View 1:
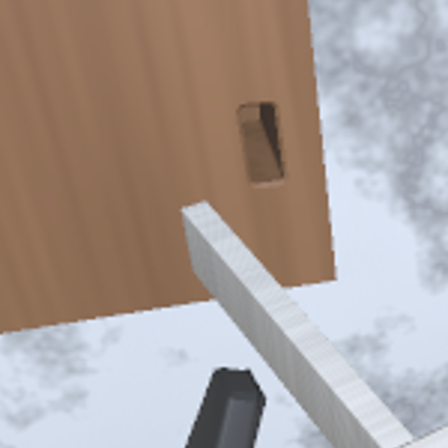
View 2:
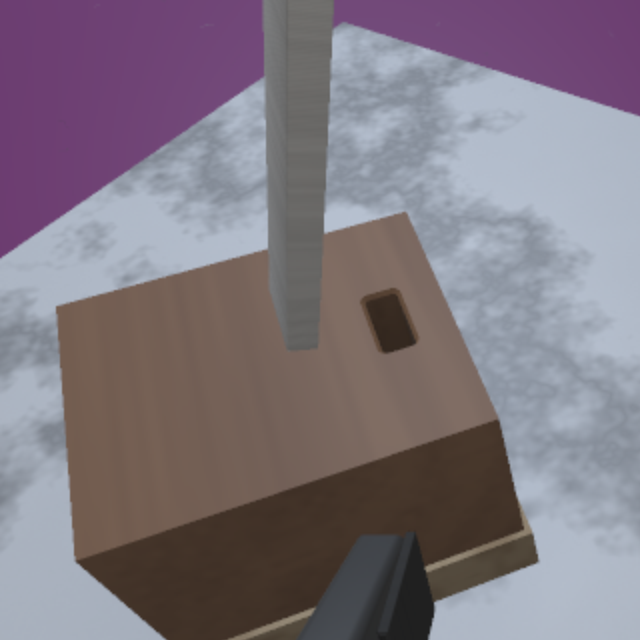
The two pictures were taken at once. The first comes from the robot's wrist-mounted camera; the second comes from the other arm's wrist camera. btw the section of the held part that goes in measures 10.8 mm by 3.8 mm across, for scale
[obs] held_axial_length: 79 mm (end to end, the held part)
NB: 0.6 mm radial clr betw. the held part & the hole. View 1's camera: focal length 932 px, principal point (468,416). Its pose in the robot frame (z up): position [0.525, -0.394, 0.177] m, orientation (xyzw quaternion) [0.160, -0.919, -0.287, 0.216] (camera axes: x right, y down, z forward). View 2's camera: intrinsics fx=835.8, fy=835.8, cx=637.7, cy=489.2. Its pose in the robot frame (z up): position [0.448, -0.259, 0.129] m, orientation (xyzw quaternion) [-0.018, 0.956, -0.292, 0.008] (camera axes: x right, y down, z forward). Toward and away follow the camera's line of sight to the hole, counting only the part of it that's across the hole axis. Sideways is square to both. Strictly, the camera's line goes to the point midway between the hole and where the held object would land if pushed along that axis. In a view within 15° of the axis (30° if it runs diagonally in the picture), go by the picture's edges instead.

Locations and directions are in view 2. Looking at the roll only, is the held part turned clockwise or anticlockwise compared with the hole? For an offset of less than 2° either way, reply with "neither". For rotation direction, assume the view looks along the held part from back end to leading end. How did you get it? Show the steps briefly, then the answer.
Across its leading end, its midline runs from (277,321) to (308,319)
Matched to the hole, that would run from (277,321) to (308,319)
So it's rolled about 0°
Answer: neither
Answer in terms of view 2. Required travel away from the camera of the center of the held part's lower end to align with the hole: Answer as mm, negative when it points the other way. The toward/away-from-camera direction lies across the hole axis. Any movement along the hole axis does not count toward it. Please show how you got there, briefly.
View 2: leading end at (293,320), hole at (389,319)
View 1: leading end at (198,236), hole at (262,146)
Let g be the gap along the axis, d the offset away from view 2's camera, and s the offset to the right in view 2
s ≈ -12.0 mm
In view 2 it looks 3.3 mm out along the axis: 0.74 g + 0.67 d + 0.04 s = 3.3
In view 1 it looks 8.8 mm out along the axis: 0.39 g - 0.91 d + 0.15 s = 8.8
Solving: g = 11.3 mm, d = -6.8 mm
Answer: 6.8
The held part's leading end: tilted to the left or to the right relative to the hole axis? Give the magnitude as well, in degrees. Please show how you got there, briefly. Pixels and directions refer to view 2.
Leading end at (293,320)
30 mm back along its center line: (295,120)
If it were straight, that would be at (190,104)
The difference has a component of 92.3 px to the right
At about 10.24 px/mm, that's 92.3 / 10.24 = 9.0 mm
Its back end leans asin(9.0 / 30) = 17° that way, so its leading end points to the left
Answer: 17° left
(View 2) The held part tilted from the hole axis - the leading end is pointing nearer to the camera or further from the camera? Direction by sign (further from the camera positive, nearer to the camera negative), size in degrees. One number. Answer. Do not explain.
9
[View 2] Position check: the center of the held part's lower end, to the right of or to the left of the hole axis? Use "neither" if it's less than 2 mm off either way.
left
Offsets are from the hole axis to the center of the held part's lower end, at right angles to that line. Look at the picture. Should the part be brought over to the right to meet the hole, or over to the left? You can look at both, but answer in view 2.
right
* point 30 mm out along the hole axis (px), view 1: (296,237)
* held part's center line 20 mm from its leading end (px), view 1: (263,313)
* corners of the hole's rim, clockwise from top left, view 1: (239,108), (274,104), (284,181), (252,185)
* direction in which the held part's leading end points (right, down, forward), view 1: [-0.58, -0.61, 0.54]
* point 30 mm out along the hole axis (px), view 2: (326,138)
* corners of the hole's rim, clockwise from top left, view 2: (363,299), (395,289), (416,341), (382,351)
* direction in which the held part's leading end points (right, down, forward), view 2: [-0.33, 0.53, 0.78]
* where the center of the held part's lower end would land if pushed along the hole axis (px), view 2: (321,378)
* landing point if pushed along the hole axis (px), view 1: (192,202)
